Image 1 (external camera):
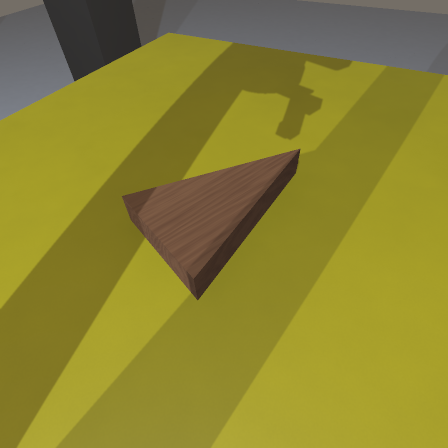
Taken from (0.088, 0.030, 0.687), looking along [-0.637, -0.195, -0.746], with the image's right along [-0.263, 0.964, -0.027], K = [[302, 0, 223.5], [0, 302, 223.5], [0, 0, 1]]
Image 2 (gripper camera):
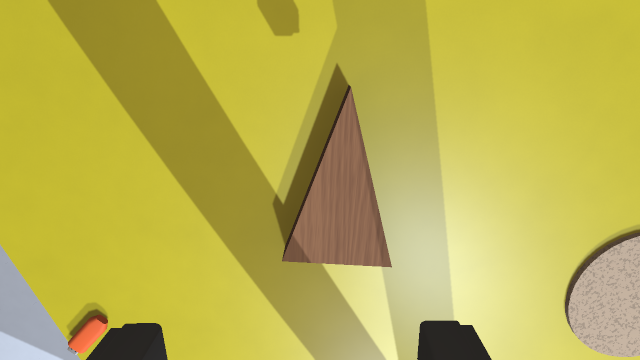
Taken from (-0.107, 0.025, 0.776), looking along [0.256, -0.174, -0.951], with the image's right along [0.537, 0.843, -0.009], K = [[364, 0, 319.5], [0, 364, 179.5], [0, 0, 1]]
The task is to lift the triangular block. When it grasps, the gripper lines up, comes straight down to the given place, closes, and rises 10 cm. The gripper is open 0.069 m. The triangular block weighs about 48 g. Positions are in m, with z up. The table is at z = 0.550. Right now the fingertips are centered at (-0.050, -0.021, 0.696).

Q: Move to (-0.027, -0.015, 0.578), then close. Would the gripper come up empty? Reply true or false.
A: true

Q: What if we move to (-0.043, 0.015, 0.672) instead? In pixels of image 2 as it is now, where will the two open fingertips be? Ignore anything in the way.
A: (296, 257) and (510, 255)

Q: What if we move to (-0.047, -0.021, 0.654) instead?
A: (216, 270) and (395, 268)

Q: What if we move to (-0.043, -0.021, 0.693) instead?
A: (186, 354) and (428, 352)

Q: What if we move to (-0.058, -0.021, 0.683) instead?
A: (165, 292) and (394, 290)

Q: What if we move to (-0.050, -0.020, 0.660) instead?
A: (208, 270) and (396, 268)

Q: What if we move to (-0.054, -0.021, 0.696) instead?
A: (155, 332) and (410, 330)
